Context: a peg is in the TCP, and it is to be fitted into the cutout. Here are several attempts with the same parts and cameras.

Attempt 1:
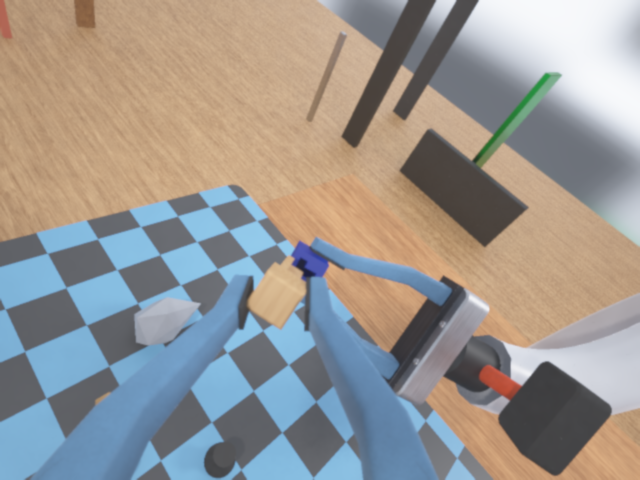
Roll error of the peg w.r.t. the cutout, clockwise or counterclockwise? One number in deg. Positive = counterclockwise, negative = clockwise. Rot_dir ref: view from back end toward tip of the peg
-3.3
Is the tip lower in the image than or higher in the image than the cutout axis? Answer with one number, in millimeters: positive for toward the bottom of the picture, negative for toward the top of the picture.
-5
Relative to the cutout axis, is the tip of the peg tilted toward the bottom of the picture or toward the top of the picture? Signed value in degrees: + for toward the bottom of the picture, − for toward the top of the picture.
1.9
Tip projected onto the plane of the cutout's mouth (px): (292, 265)

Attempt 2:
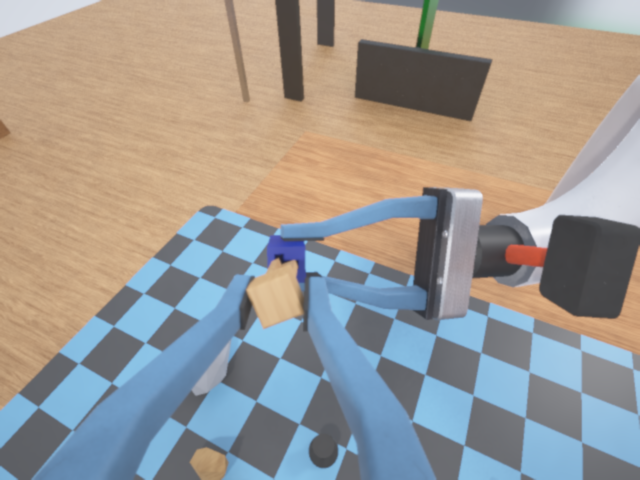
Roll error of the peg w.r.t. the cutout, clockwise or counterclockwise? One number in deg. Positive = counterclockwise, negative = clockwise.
20.3
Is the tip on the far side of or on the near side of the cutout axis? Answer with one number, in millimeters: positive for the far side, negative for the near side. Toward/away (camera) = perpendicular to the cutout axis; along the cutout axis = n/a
0
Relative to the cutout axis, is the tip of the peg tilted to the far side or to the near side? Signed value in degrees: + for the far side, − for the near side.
4.3
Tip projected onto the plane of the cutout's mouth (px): (286, 265)

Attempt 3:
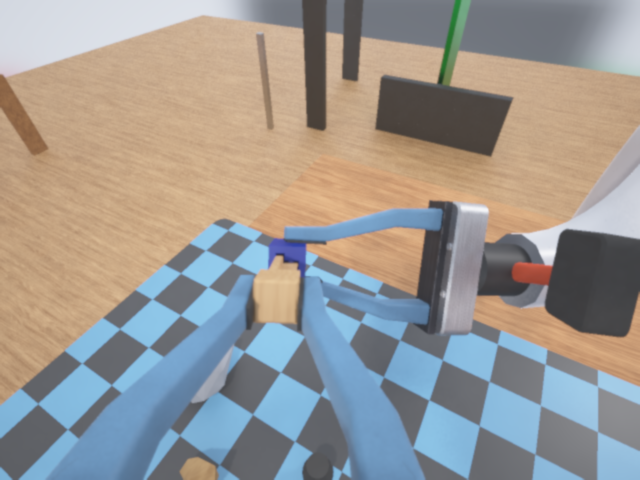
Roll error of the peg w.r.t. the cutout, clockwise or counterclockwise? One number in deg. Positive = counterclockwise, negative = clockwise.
0.0
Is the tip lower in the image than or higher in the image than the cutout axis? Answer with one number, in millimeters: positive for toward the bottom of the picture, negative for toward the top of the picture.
0
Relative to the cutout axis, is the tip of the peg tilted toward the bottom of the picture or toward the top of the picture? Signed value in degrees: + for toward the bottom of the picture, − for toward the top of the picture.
0.0
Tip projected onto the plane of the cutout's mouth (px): (287, 265)

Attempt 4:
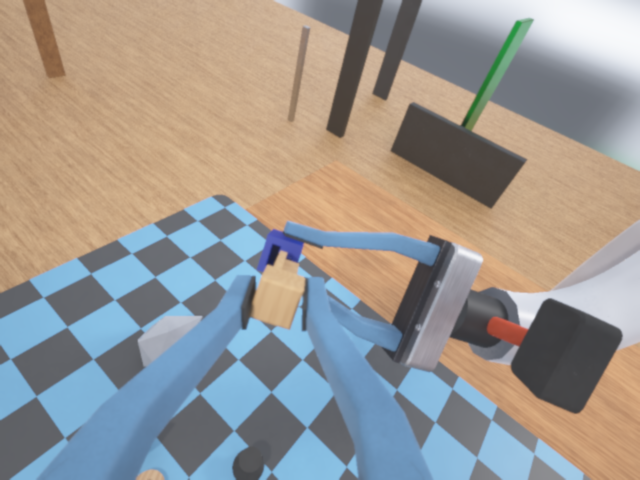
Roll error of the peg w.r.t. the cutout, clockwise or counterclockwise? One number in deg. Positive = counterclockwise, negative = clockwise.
-0.7
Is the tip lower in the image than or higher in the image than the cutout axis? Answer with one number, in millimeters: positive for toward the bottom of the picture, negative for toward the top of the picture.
2
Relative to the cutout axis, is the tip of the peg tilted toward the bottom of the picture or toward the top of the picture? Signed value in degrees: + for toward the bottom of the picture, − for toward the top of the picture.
-2.3
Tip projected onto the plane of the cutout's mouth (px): (288, 261)

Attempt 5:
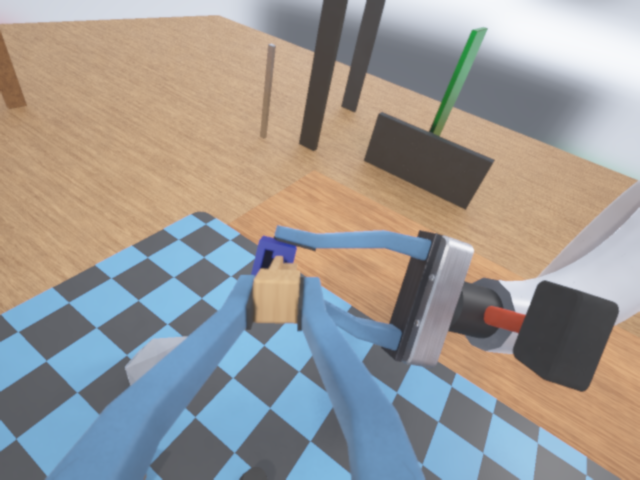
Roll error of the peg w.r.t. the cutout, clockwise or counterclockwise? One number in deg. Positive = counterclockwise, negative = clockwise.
12.0
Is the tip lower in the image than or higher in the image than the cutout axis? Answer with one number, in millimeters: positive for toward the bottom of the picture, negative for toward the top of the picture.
2
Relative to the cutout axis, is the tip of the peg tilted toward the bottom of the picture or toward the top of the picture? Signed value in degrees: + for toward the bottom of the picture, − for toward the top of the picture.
-2.5
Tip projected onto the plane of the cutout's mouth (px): (286, 266)

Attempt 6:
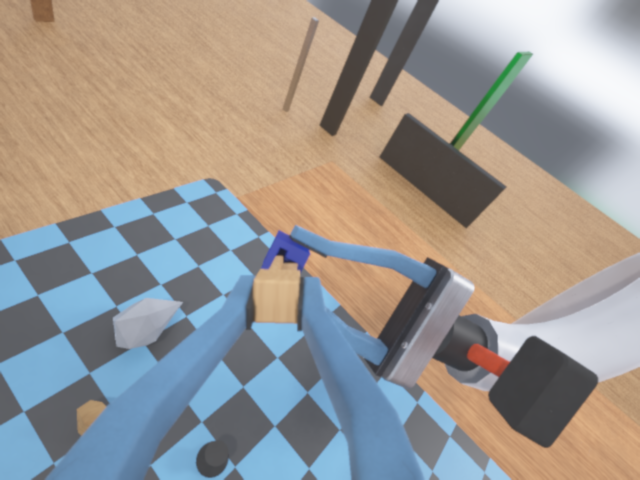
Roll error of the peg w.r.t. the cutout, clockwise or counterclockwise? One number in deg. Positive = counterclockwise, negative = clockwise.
24.8
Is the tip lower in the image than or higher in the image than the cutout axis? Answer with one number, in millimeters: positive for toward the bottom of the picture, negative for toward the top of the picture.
1
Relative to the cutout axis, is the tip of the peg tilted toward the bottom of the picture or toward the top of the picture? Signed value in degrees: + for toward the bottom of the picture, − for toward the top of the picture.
1.3
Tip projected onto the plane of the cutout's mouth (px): (286, 264)

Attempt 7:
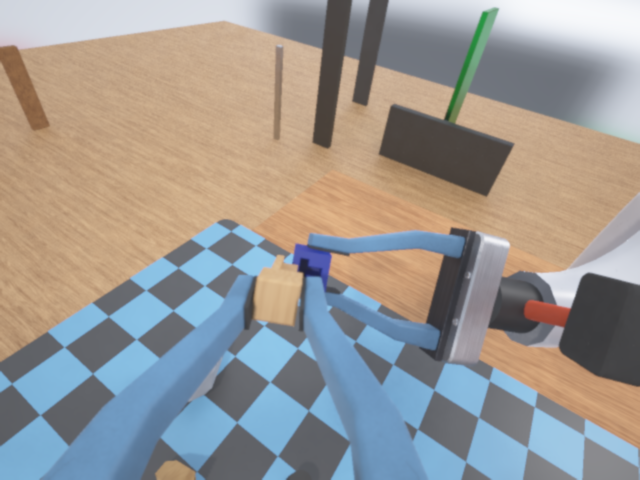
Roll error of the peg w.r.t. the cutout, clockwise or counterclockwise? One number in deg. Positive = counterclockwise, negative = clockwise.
0.3
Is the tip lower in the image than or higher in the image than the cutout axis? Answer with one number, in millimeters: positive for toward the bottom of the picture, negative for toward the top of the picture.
-3
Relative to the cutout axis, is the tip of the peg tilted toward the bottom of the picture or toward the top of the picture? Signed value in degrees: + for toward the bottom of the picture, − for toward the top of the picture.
-2.3
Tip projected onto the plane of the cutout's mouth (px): (286, 266)

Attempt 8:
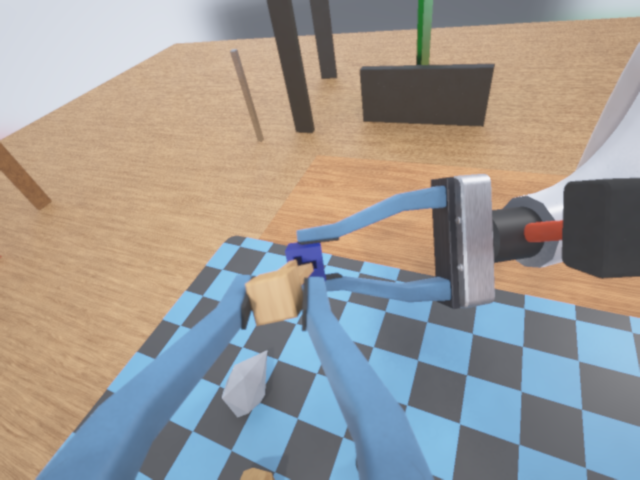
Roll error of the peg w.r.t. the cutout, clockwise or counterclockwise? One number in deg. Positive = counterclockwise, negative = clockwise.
6.0
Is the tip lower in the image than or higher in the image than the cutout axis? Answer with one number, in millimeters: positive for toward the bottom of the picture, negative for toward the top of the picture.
-1
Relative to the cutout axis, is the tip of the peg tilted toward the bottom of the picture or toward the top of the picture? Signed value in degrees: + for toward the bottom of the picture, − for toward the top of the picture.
0.9
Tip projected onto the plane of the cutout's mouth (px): (302, 265)
